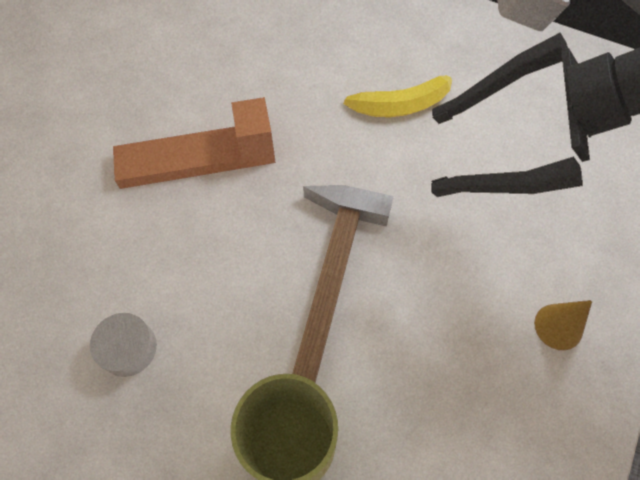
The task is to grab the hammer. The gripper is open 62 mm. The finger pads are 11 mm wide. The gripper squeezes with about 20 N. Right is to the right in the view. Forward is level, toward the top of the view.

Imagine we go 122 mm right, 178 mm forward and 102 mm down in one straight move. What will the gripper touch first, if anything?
Nothing
